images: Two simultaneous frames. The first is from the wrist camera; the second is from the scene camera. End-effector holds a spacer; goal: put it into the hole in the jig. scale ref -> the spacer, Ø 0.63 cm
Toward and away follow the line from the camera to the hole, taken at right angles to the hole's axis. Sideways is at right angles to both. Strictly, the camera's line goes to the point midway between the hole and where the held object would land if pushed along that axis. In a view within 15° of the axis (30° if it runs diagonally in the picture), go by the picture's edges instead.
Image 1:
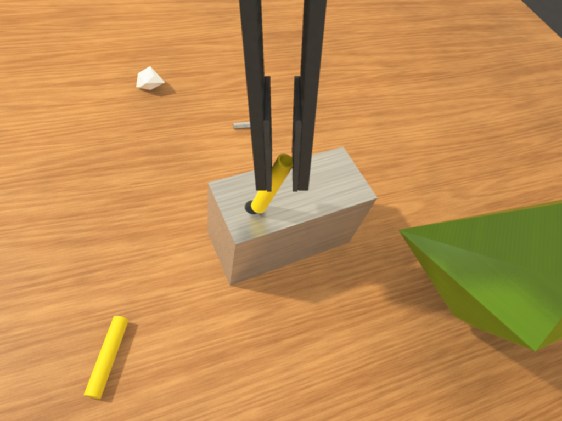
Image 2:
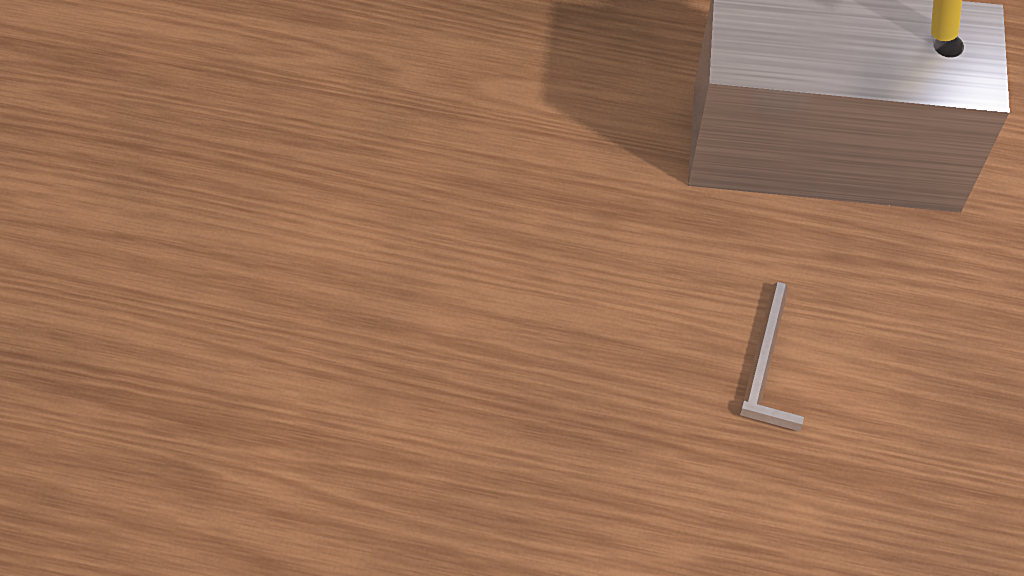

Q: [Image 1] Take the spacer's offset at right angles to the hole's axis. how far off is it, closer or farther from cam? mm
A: closer, 0.9 mm
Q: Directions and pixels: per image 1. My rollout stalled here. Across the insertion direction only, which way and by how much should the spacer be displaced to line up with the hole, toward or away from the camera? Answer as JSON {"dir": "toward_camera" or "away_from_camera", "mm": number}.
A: {"dir": "away_from_camera", "mm": 0.9}
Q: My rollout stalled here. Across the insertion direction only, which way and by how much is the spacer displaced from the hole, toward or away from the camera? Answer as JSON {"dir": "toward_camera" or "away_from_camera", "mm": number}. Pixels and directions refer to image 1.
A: {"dir": "toward_camera", "mm": 0.9}
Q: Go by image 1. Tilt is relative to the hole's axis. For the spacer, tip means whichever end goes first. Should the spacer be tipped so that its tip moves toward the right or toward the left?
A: Its tip should move toward the right.
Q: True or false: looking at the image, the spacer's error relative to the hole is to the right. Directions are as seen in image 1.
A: True
